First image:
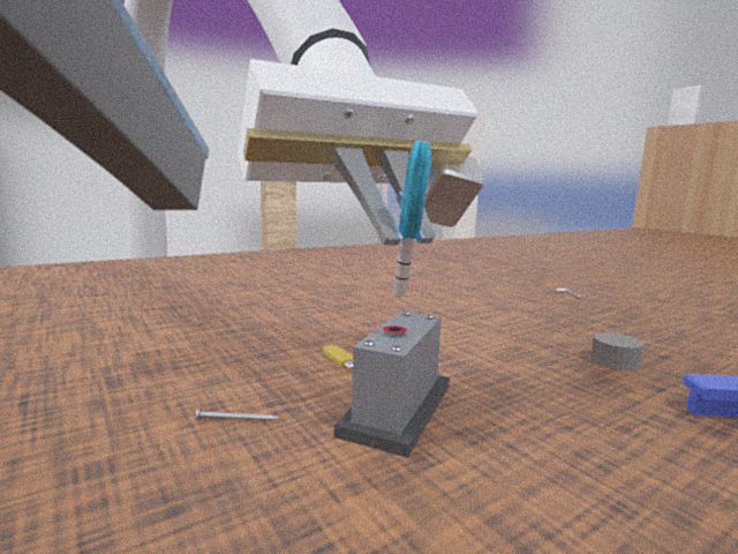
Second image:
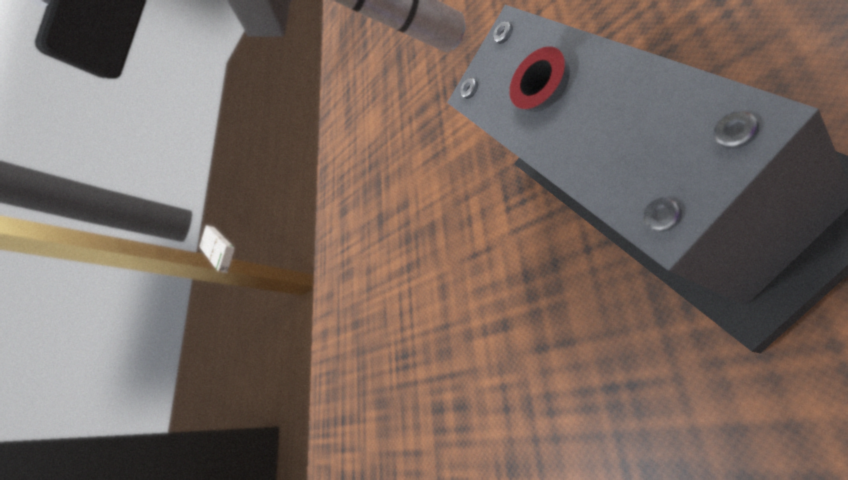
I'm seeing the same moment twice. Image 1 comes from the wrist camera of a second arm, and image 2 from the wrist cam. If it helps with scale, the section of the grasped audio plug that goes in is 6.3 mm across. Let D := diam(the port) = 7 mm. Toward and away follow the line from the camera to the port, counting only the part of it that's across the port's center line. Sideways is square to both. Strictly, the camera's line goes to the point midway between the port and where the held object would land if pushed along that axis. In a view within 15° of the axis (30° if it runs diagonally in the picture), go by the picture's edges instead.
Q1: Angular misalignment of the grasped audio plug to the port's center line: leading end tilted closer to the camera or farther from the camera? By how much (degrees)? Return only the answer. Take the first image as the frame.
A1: 10 degrees farther
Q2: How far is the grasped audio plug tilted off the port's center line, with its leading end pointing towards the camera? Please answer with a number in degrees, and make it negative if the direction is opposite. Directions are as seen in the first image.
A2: -10
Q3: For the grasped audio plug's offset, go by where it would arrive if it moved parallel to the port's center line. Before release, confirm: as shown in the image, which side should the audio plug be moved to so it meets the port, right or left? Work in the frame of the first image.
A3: Left
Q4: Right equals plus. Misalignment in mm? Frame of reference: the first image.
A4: 1 mm
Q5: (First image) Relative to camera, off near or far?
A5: Near
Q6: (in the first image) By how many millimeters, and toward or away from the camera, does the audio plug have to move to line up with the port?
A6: 2 mm away from the camera.
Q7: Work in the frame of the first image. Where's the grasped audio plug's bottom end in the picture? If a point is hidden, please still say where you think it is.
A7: [399, 294]
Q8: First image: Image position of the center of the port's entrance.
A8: [394, 329]
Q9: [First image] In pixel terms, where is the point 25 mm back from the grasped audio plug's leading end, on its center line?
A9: [406, 245]
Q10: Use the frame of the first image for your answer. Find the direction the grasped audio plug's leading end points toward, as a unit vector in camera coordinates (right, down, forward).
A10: [-0.11, 0.92, 0.38]
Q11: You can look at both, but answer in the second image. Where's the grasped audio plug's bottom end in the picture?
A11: [457, 35]
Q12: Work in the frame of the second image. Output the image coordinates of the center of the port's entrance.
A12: [535, 78]
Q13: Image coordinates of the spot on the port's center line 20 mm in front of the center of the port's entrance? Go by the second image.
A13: [461, 19]
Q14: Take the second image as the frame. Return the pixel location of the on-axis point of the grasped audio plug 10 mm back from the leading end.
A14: [403, 8]
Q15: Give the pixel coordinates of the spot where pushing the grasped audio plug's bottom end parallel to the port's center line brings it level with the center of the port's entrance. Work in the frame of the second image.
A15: [524, 84]
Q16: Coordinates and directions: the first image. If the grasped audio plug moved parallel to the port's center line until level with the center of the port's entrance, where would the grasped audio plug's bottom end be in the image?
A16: [397, 330]
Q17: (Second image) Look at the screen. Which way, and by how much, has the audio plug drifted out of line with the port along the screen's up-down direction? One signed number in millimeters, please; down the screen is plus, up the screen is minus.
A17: +2 mm
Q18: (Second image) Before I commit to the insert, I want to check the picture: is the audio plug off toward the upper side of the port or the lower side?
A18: It's off toward the lower side in the picture.
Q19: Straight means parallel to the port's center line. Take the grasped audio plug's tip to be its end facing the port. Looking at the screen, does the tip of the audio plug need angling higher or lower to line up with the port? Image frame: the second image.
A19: Lower
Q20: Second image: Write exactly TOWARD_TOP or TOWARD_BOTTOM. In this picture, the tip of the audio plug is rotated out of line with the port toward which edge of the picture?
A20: TOWARD_TOP
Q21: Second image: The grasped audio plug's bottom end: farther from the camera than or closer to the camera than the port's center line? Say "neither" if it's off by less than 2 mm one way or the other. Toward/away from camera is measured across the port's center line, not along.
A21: neither
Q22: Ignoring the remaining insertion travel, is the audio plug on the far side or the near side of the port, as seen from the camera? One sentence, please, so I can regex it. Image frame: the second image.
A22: It is on the far side.
